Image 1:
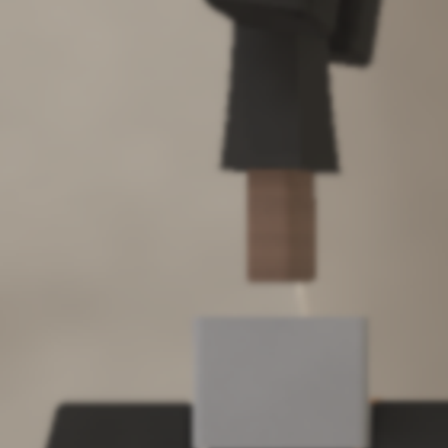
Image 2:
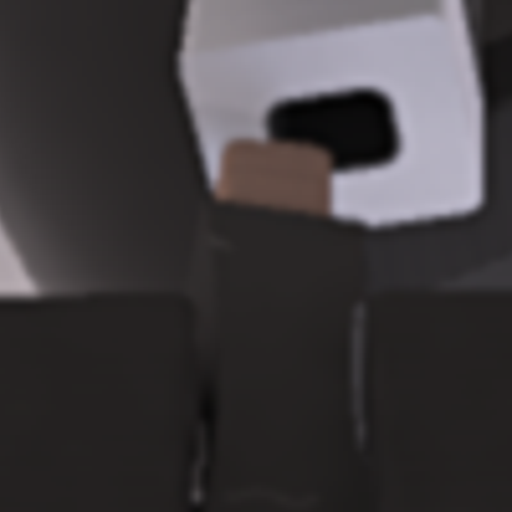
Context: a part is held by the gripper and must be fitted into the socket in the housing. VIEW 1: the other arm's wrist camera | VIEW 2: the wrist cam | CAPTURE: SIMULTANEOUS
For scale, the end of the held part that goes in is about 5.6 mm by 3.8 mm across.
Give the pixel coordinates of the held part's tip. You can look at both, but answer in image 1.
(281, 282)
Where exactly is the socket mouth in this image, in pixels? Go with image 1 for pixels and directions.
(280, 321)
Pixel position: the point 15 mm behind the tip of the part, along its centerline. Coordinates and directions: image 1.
(280, 73)
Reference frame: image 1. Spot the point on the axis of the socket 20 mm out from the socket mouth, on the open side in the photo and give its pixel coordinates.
(279, 38)
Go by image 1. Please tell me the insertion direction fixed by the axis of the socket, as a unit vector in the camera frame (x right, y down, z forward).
[0.00, 1.00, 0.05]
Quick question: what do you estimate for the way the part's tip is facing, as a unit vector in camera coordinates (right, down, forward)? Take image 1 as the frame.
[0.00, 0.99, 0.12]
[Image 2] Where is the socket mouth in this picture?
(333, 133)
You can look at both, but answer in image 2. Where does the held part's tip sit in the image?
(272, 171)
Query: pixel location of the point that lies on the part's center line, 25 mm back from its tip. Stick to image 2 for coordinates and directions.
(278, 483)
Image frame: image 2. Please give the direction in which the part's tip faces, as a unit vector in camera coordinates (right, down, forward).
[0.00, -0.63, 0.78]
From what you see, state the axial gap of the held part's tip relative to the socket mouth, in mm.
2.9 mm
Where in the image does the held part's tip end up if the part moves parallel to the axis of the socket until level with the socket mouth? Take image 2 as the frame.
(276, 140)
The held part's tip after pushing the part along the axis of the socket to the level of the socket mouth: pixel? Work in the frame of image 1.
(281, 322)
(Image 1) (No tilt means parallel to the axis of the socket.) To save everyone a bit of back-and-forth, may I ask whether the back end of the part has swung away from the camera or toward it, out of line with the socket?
Toward
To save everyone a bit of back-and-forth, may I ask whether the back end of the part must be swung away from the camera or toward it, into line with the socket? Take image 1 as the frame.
Away
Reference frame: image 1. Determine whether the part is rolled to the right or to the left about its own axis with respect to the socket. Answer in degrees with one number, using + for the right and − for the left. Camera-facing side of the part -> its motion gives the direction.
-23
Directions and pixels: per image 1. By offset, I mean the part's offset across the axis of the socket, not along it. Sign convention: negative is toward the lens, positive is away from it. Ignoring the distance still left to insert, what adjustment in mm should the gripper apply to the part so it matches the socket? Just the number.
-3.0
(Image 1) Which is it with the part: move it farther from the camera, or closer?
Move it closer to the camera, 3.0 mm.
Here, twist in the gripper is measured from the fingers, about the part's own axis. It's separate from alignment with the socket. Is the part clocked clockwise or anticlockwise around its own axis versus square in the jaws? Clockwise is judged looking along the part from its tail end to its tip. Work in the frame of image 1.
clockwise
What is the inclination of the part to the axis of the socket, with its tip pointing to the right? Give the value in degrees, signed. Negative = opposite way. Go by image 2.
-4
